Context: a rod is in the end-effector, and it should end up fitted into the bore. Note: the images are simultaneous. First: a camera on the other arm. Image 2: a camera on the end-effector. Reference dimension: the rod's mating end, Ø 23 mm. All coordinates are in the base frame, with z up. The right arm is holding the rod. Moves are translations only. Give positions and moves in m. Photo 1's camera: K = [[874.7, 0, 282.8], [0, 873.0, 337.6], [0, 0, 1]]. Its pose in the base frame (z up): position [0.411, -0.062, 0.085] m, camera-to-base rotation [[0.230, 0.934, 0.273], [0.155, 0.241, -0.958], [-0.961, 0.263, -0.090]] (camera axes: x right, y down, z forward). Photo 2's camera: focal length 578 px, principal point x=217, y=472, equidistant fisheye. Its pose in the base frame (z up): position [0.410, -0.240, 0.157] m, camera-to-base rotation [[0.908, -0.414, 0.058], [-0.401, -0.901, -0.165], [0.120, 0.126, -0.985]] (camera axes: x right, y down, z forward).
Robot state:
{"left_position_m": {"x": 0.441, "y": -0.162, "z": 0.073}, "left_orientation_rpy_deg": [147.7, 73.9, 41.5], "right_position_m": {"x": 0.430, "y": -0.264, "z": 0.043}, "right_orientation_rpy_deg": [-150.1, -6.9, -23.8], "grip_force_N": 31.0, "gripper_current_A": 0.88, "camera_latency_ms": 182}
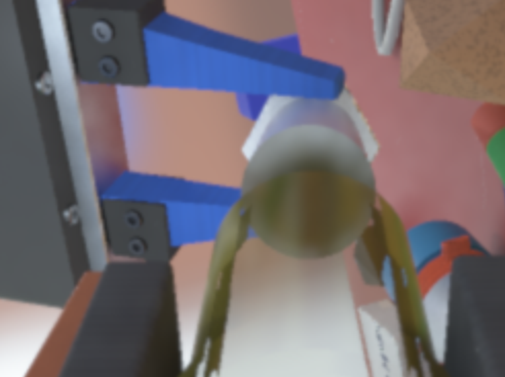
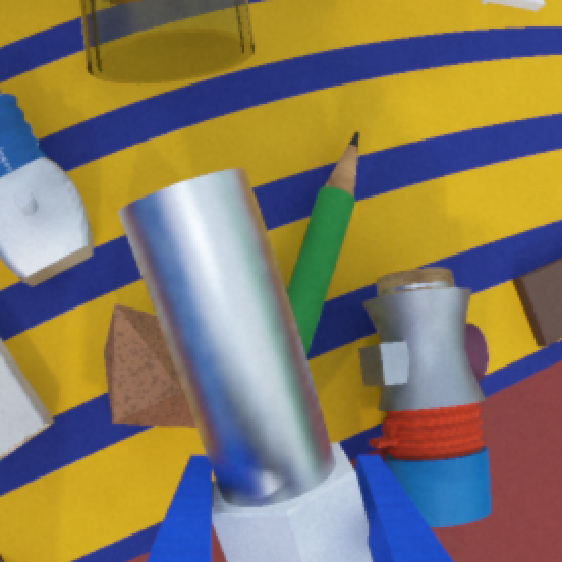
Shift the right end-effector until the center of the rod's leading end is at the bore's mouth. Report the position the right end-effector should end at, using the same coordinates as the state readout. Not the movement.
{"x": 0.437, "y": -0.241, "z": 0.049}
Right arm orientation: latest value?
[-150.1, -6.9, -23.8]
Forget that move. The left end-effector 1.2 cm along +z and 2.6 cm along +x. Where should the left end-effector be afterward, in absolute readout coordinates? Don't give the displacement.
{"x": 0.467, "y": -0.162, "z": 0.085}
